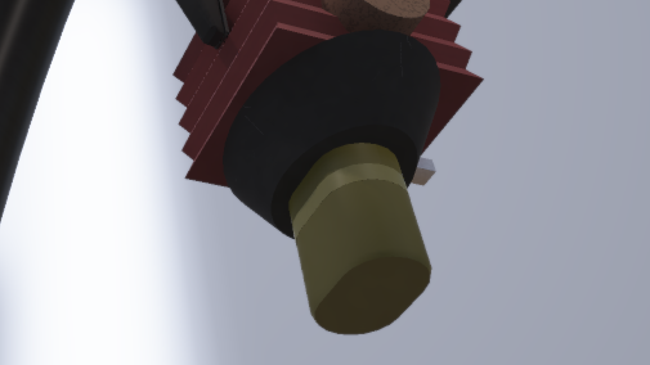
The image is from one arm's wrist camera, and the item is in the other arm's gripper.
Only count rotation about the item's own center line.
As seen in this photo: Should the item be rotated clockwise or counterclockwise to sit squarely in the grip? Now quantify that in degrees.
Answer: 6 deg clockwise
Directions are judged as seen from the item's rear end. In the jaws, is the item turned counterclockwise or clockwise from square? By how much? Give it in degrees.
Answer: 6 deg clockwise
